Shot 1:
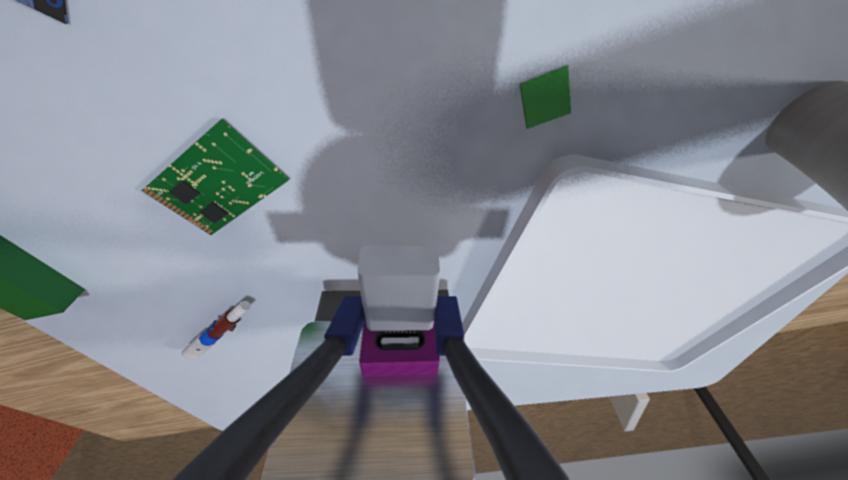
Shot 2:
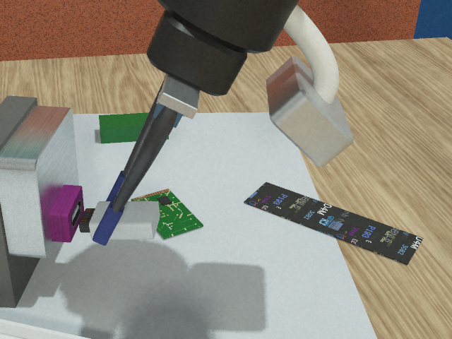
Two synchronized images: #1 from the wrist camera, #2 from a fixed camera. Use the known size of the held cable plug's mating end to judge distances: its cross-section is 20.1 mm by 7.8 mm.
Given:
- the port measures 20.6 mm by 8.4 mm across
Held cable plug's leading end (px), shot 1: (400, 324)
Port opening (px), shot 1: (400, 339)
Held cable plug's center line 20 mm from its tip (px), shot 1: (400, 300)
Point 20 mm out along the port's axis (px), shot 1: (399, 312)
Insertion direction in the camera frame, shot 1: [-0.04, 0.74, 0.67]
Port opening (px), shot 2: (76, 213)
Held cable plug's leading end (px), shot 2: (83, 220)
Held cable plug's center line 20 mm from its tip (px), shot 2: (115, 220)
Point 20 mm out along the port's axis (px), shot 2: (108, 215)
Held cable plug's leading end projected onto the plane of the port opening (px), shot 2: (77, 219)
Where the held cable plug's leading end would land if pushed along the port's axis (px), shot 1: (400, 330)
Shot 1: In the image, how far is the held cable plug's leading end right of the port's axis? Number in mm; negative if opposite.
0.3
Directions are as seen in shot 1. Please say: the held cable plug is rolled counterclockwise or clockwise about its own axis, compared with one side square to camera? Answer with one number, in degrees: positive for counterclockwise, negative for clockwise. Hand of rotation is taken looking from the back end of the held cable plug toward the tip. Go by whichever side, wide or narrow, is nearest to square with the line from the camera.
-2
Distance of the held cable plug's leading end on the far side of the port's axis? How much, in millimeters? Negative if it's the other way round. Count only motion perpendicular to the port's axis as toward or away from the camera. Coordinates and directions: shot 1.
4.6
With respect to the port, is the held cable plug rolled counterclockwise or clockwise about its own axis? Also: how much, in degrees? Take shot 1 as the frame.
0°
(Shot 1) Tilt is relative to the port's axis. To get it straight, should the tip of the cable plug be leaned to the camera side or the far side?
Lean it 5° to the camera side.
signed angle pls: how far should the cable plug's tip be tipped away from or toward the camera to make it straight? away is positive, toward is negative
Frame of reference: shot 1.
-5°
